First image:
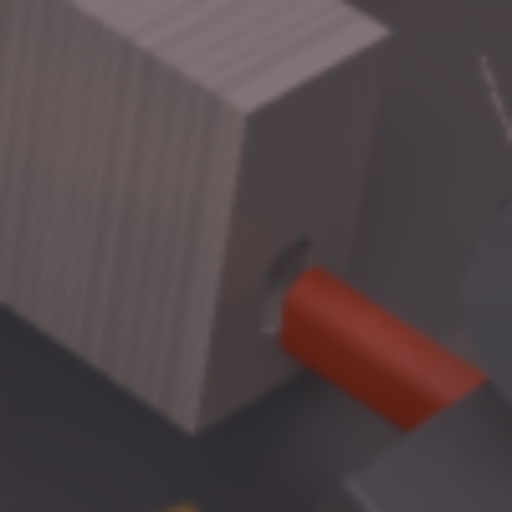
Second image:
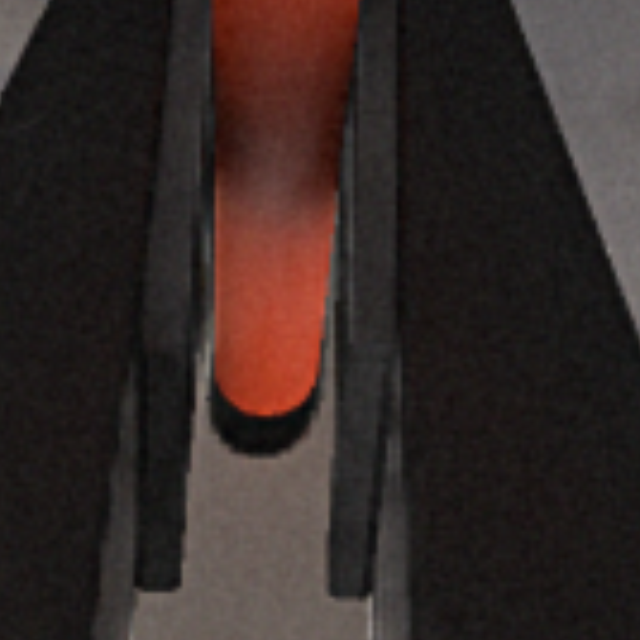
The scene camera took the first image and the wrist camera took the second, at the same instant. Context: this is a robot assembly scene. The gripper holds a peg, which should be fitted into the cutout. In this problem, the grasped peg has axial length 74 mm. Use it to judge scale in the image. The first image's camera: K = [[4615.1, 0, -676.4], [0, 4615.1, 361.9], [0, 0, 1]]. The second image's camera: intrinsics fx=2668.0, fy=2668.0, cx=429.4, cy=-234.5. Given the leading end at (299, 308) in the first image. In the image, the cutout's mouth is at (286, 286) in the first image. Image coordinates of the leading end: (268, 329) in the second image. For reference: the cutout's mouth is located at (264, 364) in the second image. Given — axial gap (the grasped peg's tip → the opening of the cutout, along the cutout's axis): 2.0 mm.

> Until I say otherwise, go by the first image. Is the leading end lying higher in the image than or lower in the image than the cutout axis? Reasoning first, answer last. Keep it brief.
Leading end at (299, 308), cutout at (286, 286)
Gap along the axis ≈ 2.0 mm
Pushed straight in, it lands at (283, 297)
Its miss has a component of 10.7 px toward the bottom of the picture
Scale that way ≈ 10.58 px/mm
Offset = 10.7 / 10.58 = 1.0 mm
Final answer: Lower
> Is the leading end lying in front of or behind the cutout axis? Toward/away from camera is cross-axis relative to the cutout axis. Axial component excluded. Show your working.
The first image: leading end at (299, 308), cutout at (286, 286)
The second image: leading end at (268, 329), cutout at (264, 364)
Let g be the gap along the axis, d the offset away from the first image's camera, and s the offset downward in the first image
s ≈ 1.0 mm
In the first image it looks 2.2 mm out along the axis: 0.89 g + 0.46 d = 2.2
In the second image it looks 0.1 mm across the axis (right is positive): -0.68 d + 0.74 s = 0.1
Solving: g = 2.0 mm, d = 0.9 mm
Final answer: Behind
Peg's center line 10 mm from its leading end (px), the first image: (379, 361)
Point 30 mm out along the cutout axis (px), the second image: (274, 175)
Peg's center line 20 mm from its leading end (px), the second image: (274, 206)
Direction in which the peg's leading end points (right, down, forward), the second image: [-0.07, 0.49, 0.87]
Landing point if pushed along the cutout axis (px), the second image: (267, 340)
